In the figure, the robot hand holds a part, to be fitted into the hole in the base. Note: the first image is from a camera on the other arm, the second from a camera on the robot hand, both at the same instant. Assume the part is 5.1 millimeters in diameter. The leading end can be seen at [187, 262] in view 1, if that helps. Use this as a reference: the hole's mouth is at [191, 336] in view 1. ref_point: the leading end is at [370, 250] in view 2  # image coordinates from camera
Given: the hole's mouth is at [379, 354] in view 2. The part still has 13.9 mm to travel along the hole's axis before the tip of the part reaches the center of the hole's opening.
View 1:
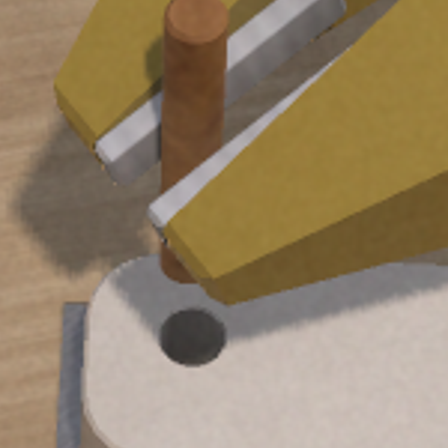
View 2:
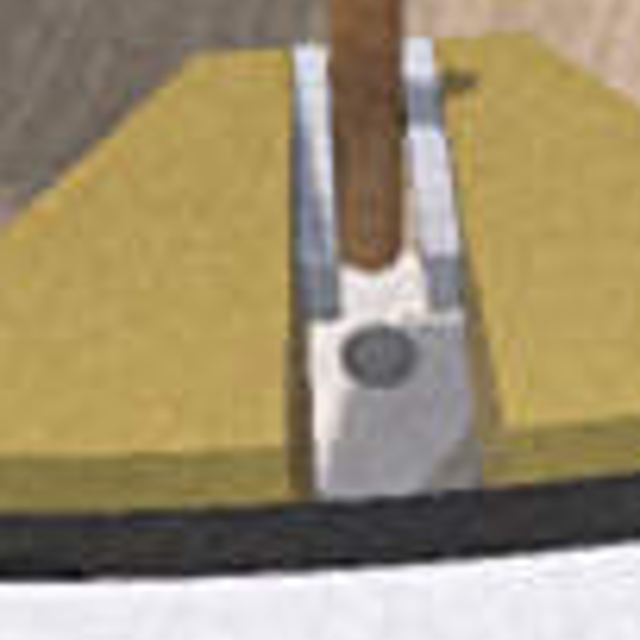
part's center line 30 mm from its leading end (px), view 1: [195, 50]
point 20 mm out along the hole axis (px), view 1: [203, 216]
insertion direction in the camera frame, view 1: [0.00, 0.39, 0.92]
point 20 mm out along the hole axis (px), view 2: [369, 221]
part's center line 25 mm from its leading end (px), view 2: [367, 43]
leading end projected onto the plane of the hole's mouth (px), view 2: [377, 340]
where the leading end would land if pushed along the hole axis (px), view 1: [180, 343]
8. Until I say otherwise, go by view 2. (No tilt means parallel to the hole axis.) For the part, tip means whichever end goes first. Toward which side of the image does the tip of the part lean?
Left
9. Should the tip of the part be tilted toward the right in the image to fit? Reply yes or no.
yes
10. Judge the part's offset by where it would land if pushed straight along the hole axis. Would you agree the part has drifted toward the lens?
No
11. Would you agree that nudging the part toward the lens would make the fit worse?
No
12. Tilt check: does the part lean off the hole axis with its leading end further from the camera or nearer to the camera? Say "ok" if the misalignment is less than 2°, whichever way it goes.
ok
